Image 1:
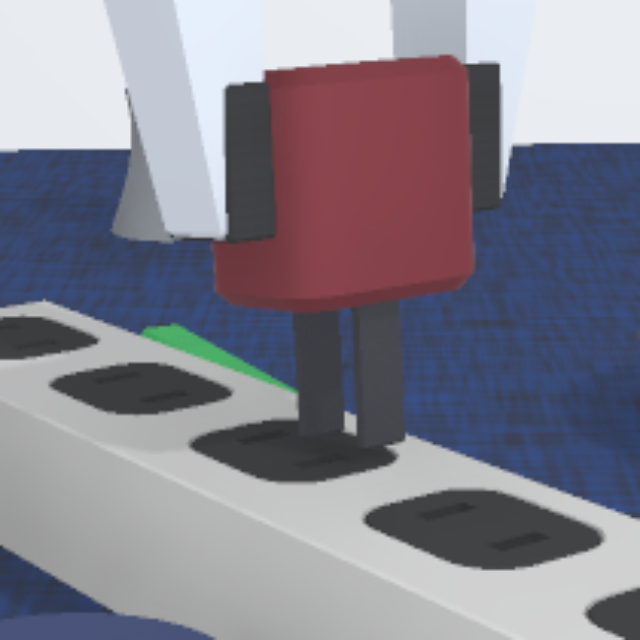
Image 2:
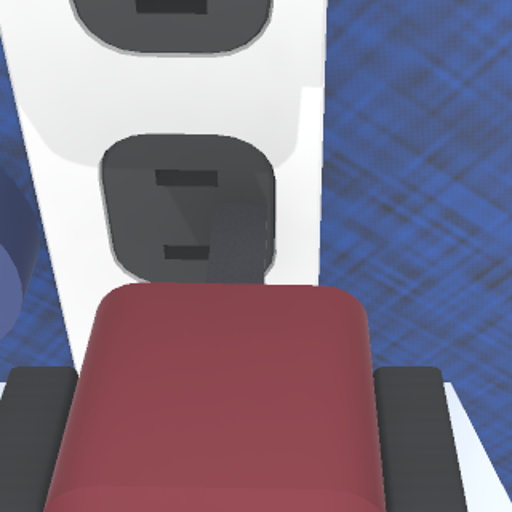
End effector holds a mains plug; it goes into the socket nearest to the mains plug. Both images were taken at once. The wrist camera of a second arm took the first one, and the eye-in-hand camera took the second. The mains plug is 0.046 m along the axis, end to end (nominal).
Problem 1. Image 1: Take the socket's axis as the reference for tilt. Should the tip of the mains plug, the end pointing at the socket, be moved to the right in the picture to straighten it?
No
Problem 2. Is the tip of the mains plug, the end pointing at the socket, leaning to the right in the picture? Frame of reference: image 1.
Yes
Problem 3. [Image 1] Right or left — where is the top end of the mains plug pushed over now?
It is pushed over to the left.
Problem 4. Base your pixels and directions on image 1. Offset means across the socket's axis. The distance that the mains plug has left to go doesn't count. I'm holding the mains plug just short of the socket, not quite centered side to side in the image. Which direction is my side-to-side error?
Rightward.
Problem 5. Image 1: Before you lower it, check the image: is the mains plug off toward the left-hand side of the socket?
No
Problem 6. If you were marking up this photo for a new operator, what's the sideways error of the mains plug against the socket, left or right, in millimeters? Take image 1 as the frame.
Right, 7.6 mm
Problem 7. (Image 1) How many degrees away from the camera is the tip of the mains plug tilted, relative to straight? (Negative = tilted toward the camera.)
-6°
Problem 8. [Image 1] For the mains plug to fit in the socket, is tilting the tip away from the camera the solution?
Yes
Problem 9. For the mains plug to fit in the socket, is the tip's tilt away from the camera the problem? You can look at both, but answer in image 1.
No
